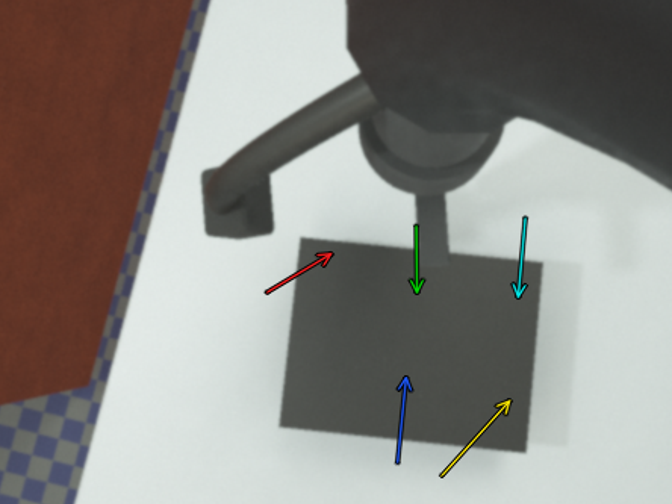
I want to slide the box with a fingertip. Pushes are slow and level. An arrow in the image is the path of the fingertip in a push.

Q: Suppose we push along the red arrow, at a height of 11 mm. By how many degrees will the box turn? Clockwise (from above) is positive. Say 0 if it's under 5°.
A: 18

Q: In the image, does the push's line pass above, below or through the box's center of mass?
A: Above it

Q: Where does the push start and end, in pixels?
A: From (266, 292) to (330, 254)
